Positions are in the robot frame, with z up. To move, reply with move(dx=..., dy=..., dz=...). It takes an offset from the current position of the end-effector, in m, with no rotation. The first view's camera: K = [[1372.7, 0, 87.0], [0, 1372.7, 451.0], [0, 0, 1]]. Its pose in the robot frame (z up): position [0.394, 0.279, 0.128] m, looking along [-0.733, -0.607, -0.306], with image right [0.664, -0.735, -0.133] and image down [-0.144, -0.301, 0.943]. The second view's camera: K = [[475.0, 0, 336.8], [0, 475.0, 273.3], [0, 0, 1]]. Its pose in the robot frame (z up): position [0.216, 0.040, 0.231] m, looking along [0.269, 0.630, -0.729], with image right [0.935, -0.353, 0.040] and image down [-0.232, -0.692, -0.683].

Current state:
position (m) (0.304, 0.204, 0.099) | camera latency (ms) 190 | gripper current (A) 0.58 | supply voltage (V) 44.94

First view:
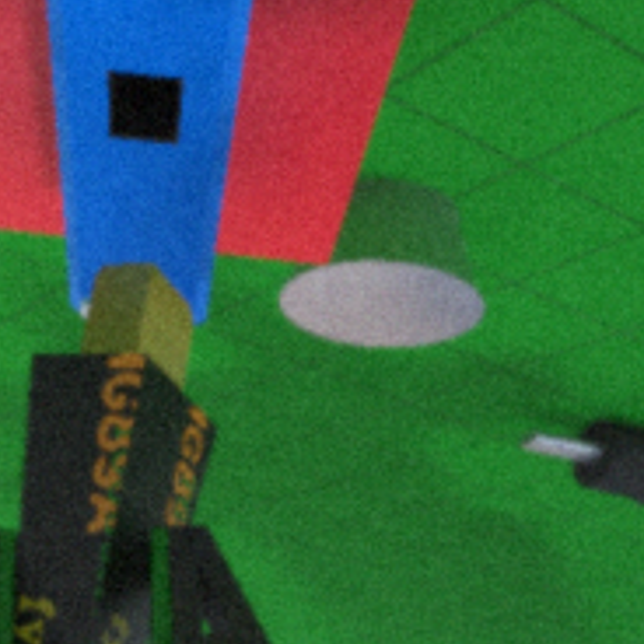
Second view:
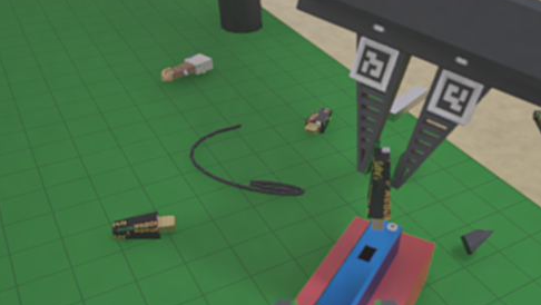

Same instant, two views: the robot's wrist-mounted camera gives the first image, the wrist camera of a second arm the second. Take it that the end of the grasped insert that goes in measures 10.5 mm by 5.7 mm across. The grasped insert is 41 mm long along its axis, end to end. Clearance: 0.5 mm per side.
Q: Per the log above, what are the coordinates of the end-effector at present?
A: (0.304, 0.204, 0.099)
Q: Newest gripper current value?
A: 0.58 A
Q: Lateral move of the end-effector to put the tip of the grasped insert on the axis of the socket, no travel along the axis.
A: move(dx=-0.003, dy=0.000, dz=0.000)
